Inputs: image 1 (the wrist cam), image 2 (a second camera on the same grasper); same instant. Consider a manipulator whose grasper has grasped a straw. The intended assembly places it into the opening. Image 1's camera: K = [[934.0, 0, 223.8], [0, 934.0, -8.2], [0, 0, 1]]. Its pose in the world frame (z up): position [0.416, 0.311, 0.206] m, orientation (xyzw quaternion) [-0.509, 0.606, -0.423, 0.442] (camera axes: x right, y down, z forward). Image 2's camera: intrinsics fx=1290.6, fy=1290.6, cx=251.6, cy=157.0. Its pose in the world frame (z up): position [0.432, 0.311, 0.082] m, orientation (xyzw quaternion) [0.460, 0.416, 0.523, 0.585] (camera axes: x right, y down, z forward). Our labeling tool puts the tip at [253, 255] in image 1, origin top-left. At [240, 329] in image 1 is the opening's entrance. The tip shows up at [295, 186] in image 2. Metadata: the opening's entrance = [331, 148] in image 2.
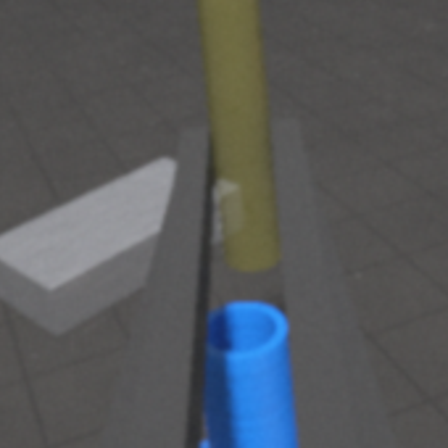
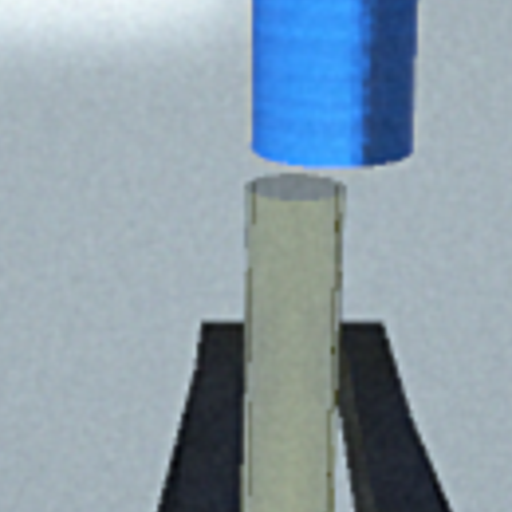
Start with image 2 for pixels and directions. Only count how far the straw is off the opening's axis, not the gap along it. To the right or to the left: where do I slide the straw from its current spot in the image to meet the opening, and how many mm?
To the right, 4 mm
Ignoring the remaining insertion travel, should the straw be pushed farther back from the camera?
No.
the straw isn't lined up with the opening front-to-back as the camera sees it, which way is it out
back, away from the camera
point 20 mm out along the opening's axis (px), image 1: [228, 224]
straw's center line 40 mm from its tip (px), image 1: [232, 44]
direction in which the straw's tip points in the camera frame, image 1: [0.10, 0.97, 0.23]
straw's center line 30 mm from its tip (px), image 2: [289, 439]
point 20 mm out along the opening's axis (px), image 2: [327, 340]
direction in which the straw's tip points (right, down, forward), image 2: [0.01, -0.97, -0.25]
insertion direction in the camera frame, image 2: [0.01, -0.97, -0.23]
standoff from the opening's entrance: 0.007 m
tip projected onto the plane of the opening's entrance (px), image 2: [296, 124]
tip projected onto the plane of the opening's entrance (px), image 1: [257, 289]
